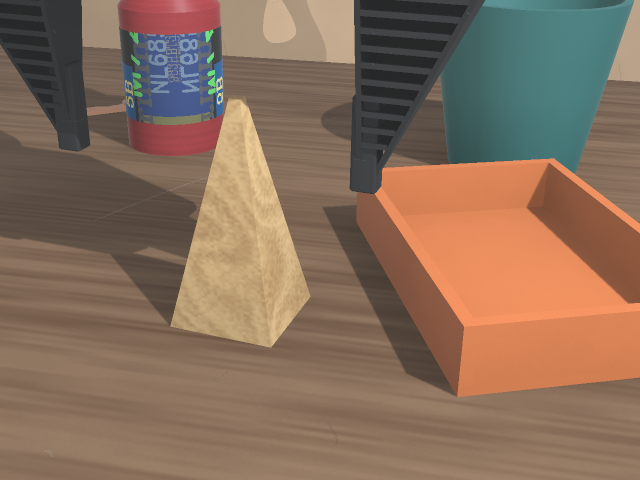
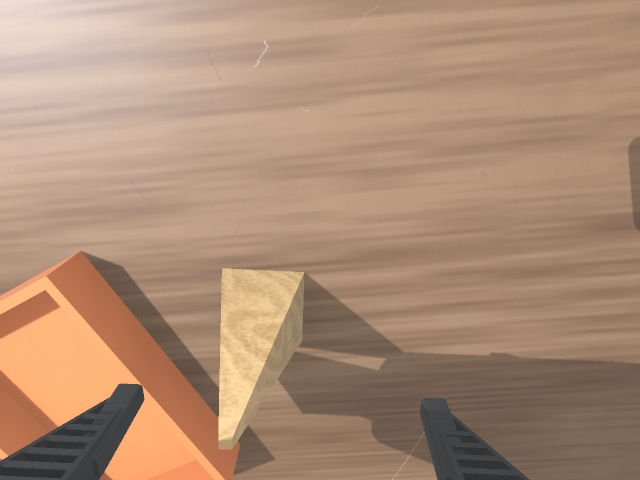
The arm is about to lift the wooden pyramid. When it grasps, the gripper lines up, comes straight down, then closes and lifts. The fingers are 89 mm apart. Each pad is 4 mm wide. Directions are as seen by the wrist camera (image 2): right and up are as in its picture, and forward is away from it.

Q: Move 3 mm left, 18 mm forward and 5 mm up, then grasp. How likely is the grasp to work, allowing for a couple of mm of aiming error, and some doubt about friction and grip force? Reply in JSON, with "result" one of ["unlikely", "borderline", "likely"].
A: {"result": "likely"}

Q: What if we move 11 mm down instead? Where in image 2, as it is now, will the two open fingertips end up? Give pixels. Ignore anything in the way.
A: (144, 425) and (420, 438)

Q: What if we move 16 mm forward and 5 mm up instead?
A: (164, 361) and (410, 373)

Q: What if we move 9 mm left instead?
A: (117, 392) and (393, 405)
